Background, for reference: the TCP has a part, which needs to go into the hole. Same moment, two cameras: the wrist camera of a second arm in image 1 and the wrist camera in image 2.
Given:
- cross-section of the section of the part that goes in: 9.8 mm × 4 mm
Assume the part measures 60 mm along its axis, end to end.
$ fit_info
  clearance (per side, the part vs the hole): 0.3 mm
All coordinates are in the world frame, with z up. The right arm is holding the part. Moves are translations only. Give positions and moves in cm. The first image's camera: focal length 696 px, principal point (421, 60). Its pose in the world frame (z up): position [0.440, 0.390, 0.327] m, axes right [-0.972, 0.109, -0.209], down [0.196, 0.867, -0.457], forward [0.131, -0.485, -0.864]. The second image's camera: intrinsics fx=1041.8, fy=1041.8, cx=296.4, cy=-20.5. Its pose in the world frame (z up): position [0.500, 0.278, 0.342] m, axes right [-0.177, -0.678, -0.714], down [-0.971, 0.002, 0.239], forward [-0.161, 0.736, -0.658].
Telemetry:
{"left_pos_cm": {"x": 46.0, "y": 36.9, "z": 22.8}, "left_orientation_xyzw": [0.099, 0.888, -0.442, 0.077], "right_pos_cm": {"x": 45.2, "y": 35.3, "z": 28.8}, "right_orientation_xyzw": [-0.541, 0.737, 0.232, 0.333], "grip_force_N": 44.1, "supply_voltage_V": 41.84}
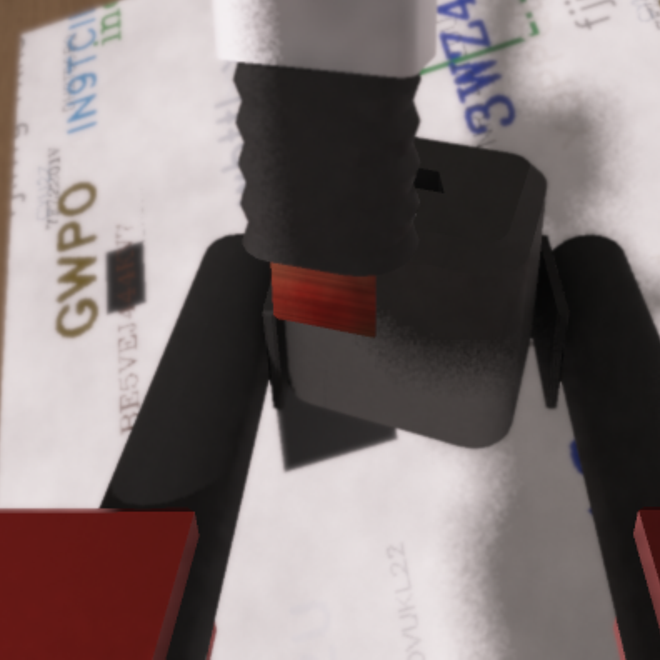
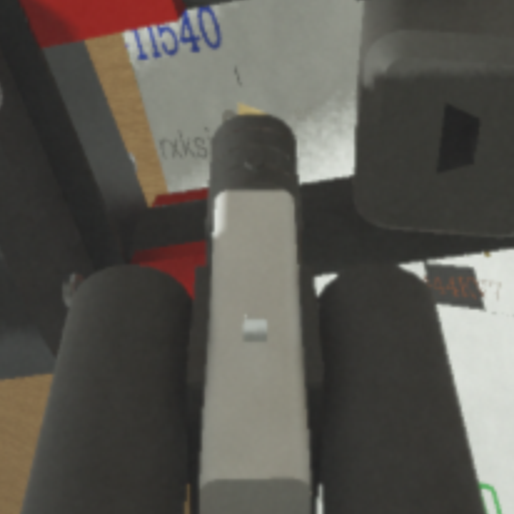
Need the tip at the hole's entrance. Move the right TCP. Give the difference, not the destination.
{"x": -0.5, "y": -1.8, "z": -1.7}
